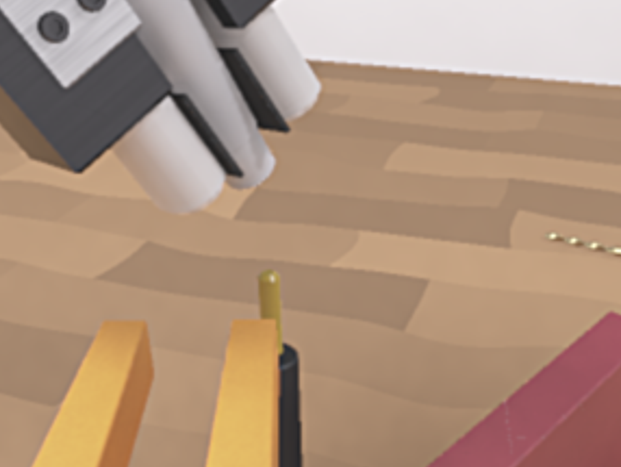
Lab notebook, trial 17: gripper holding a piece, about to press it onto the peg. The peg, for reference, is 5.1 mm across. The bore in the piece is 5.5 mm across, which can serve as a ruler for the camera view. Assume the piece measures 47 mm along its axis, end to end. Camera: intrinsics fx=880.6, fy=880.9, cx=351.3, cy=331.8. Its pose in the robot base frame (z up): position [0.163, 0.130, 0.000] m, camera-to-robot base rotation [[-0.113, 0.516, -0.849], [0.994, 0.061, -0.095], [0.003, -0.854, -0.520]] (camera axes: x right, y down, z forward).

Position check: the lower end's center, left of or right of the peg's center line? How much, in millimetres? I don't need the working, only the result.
2.6 mm left
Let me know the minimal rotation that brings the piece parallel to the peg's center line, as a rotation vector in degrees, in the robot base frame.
[-18, -21, 0]
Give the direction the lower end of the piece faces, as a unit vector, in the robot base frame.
[-0.35, 0.31, -0.88]
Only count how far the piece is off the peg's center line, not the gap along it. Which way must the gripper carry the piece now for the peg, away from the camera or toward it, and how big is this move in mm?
Away from the camera, 7.1 mm.
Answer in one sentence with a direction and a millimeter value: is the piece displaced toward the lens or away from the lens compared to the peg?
It is displaced 7.1 mm toward the lens.
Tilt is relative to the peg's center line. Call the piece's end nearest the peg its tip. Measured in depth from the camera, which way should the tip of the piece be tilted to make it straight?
Toward the camera
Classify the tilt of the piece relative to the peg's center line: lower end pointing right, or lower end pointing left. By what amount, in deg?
22 degrees right
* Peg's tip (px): (268, 272)
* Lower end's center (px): (250, 171)
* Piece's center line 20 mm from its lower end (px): (206, 95)
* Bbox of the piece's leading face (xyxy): [226, 152, 275, 190]
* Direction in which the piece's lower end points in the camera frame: [0.34, 0.59, 0.73]
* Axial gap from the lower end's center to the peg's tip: 27.5 mm
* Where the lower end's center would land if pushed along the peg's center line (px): (257, 287)
